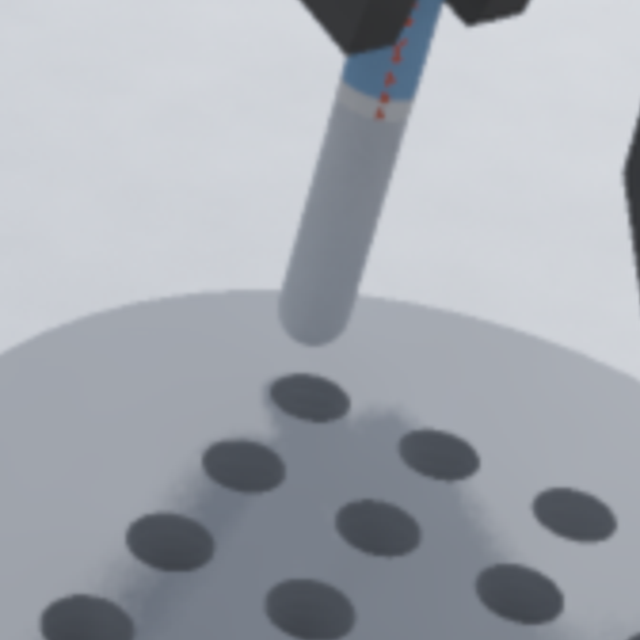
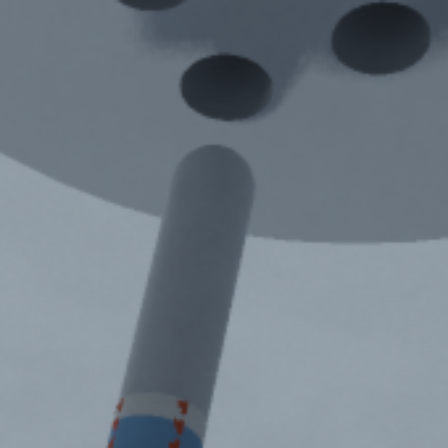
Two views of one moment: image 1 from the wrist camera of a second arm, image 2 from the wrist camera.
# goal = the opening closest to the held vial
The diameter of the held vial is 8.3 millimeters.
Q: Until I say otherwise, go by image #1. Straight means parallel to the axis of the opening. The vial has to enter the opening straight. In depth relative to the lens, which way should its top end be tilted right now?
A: Toward the lens

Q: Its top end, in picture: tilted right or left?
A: right

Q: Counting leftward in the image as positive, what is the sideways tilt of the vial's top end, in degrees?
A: -4.4°

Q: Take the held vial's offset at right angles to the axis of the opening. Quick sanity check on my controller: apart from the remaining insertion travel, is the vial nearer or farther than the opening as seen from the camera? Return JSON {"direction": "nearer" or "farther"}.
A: {"direction": "farther"}

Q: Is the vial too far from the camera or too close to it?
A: Too far from the camera, by 2.2 mm.

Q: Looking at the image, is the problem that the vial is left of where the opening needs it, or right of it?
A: It's left of it.

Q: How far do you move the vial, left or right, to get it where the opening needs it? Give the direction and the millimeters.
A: 1.8 mm right
